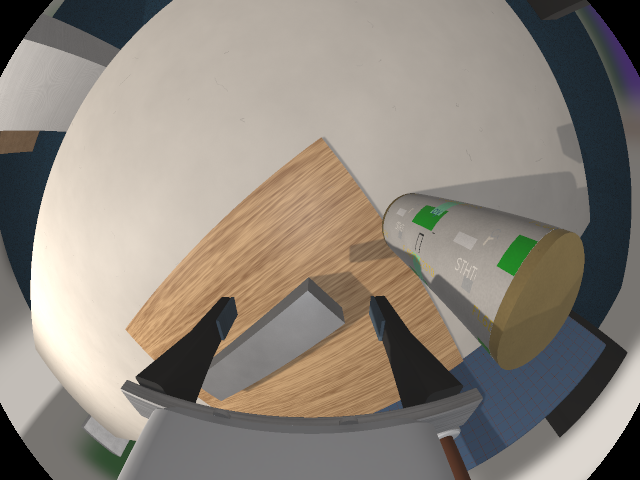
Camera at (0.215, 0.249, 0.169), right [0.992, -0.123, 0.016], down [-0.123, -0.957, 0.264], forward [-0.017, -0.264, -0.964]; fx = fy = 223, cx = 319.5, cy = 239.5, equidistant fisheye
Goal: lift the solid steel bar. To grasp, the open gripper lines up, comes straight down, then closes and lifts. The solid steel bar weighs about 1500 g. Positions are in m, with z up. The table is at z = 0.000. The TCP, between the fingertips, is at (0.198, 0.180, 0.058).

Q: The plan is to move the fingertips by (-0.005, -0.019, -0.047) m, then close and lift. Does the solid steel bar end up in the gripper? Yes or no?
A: No

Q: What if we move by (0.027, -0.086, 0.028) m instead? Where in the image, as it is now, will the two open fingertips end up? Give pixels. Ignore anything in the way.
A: (300, 421) and (411, 410)
